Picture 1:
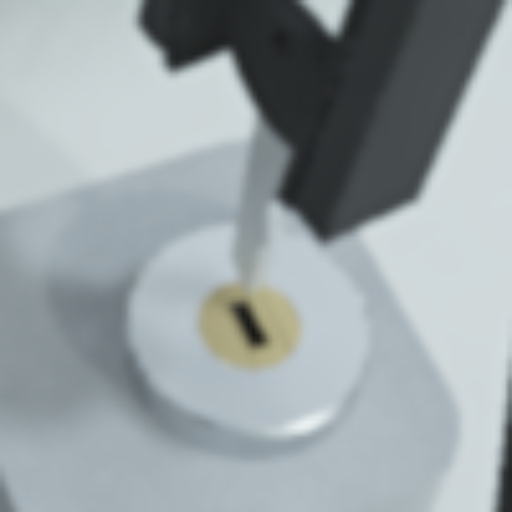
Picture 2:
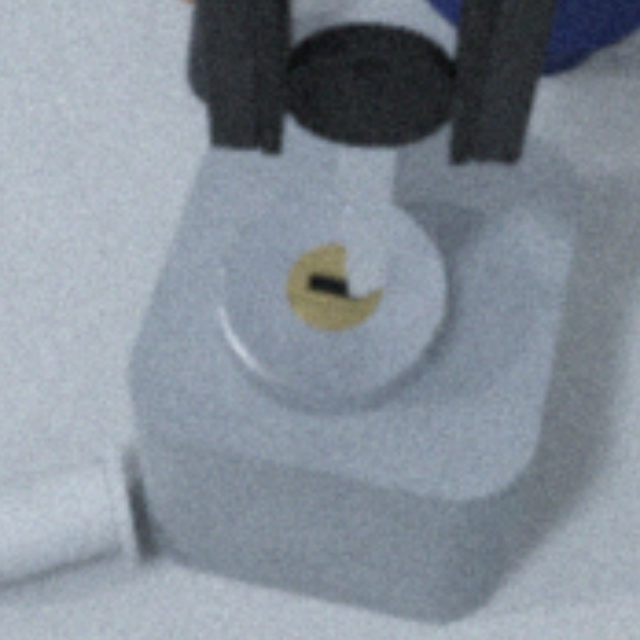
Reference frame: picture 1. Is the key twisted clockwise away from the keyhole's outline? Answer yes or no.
No

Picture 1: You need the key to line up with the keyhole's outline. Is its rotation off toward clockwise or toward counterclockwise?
It's off toward counterclockwise.

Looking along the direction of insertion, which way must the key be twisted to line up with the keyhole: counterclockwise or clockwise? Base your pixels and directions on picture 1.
clockwise

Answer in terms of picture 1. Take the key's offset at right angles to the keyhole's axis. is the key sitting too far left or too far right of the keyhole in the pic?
too far left

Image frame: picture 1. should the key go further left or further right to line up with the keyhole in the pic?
further right

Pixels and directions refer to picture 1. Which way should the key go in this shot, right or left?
It should go right.

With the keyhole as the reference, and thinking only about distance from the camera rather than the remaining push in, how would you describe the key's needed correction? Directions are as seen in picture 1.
Closer to the camera

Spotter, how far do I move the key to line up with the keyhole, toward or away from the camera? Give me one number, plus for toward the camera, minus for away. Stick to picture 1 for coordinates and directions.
+3 mm

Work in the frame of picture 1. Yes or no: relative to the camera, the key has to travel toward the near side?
Yes
